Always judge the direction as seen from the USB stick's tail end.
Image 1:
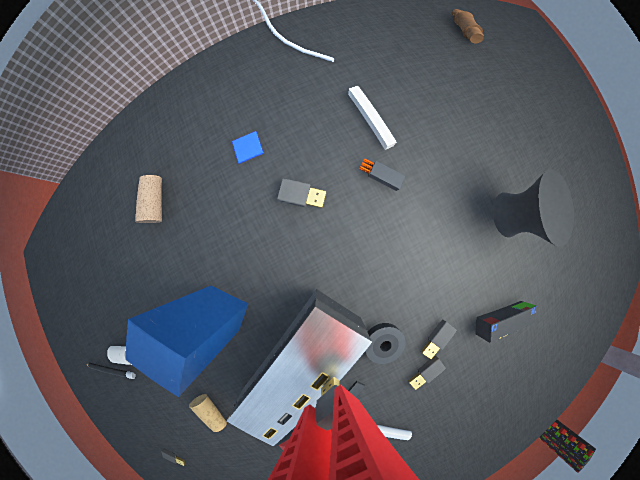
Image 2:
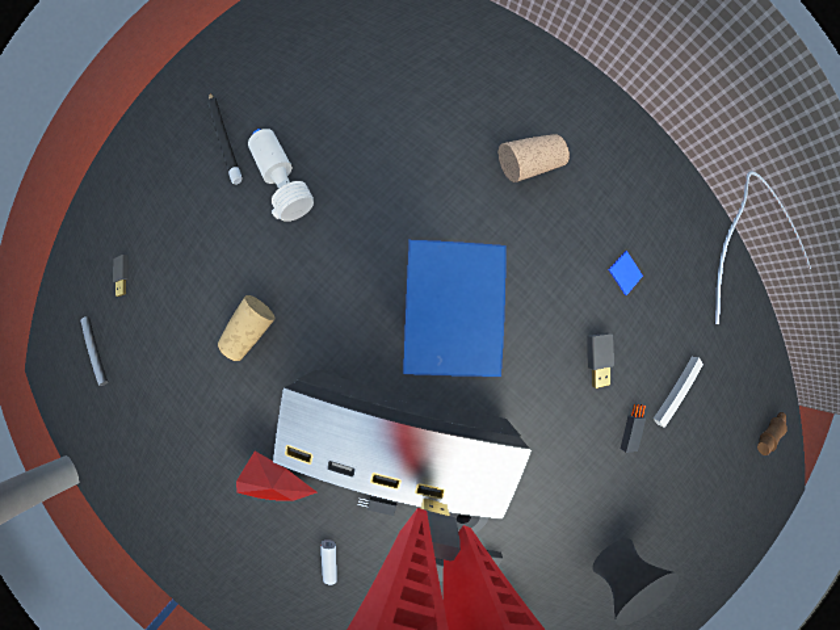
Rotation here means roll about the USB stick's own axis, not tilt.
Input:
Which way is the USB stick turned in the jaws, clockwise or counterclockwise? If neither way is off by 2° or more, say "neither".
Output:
Counterclockwise
